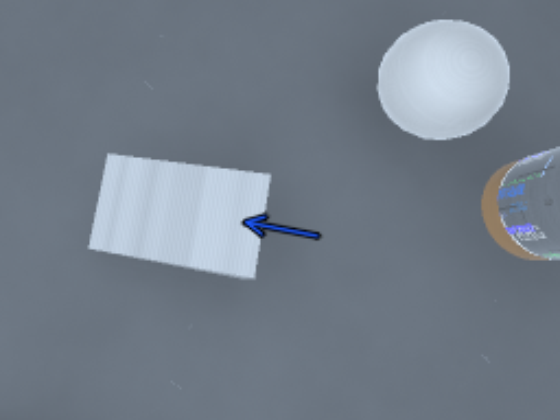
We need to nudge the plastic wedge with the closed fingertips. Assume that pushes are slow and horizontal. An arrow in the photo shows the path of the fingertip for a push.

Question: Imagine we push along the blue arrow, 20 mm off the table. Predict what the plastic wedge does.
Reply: It slides along with almost no turn.
